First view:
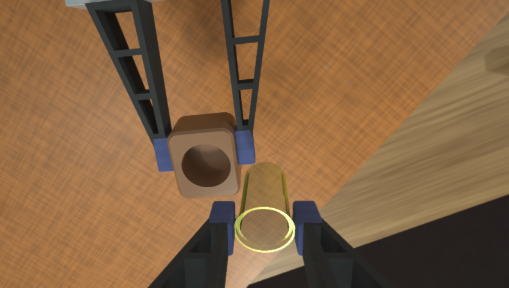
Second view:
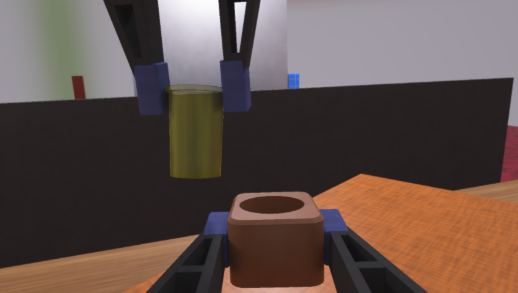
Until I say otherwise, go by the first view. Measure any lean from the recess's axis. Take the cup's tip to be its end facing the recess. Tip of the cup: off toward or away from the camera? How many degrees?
Toward, 4°

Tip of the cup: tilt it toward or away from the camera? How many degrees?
Away, 4°

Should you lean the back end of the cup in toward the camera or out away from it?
toward

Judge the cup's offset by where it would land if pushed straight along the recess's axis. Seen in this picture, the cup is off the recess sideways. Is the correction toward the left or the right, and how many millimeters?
Toward the left, 33.3 mm

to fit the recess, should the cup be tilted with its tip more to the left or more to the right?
left
